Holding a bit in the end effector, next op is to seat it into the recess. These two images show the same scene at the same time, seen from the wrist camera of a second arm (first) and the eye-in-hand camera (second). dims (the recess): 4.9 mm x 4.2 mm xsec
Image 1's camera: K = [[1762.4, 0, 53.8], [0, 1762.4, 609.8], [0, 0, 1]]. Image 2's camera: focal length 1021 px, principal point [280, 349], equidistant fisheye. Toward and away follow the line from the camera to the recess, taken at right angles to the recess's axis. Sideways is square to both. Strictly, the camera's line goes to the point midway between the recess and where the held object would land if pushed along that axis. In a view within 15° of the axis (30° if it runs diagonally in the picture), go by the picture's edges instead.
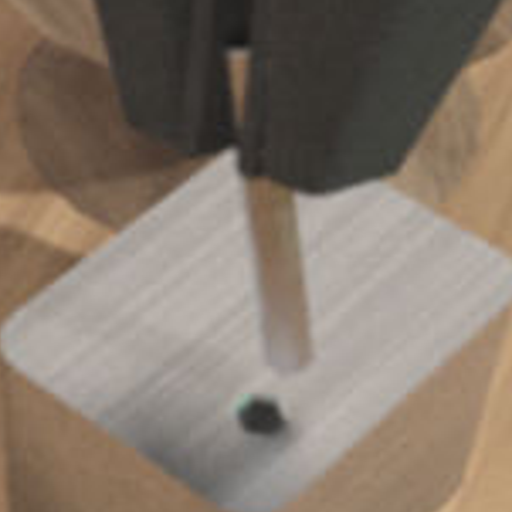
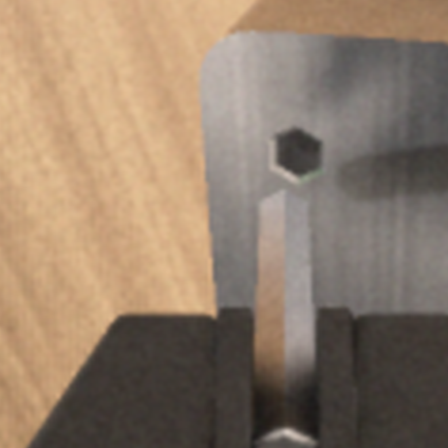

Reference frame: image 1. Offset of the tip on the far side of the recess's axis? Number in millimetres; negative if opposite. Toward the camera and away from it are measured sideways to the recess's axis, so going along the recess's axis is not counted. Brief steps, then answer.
Image 1: tip at [289, 362], recess at [261, 413]
Image 2: tip at [283, 211], recess at [297, 155]
Let g be the gap along the axis, d the offset away from image 1's camera, and s the offset to the right in image 1
s ≈ 2.0 mm
In image 1 it looks 5.0 mm out along the axis: 0.67 g + 0.74 d - 0.01 s = 5.0
In image 2 it looks 1.3 mm across the axis (right is positive): 0.87 d - 0.5 s = 1.3
Solving: g = 4.6 mm, d = 2.6 mm
Final answer: 2.6
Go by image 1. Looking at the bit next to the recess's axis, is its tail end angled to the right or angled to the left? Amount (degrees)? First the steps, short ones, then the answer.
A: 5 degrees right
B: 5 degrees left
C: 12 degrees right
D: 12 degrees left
Tip at [289, 362]
30 mm back along its center line: [252, 73]
If it were straight, that would be at [329, 98]
The difference has a component of 80.9 px to the left
At about 12.6 px/mm, that's 80.9 / 12.6 = 6.4 mm
Its tail end leans asin(6.4 / 30) = 12° that way, so its tip points to the right
Final answer: D
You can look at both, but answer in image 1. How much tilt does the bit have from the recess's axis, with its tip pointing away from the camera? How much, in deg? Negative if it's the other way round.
-6
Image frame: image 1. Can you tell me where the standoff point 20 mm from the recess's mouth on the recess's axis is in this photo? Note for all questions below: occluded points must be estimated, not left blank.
[282, 255]
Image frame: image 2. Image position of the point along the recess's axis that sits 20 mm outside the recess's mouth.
[234, 269]
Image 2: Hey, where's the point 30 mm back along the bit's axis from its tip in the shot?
[284, 429]
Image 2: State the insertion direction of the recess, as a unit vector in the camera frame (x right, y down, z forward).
[0.24, -0.57, 0.79]
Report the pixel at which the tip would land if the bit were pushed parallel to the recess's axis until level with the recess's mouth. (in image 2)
[295, 188]
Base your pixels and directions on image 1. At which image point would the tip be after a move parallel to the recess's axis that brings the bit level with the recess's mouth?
[284, 395]
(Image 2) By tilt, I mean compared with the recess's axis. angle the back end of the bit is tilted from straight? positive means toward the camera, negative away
+8°
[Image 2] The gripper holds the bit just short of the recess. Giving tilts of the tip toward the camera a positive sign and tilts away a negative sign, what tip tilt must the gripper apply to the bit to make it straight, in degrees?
+8°
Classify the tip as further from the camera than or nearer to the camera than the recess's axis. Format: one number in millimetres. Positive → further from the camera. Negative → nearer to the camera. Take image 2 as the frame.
3.1
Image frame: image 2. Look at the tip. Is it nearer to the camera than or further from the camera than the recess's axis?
further
